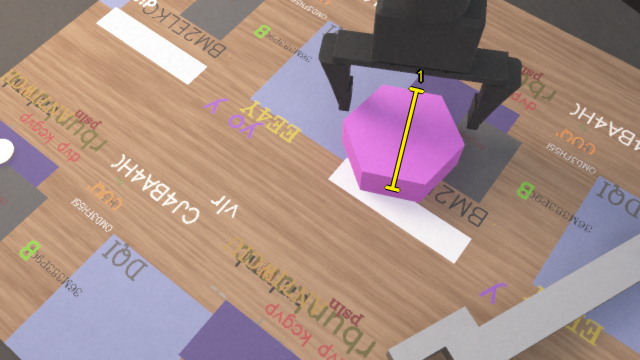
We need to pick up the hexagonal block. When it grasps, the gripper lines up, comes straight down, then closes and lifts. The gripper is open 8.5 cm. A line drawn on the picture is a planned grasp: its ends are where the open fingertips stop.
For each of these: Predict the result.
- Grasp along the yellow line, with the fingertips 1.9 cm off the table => It's held firmly, and lifts cleanly.
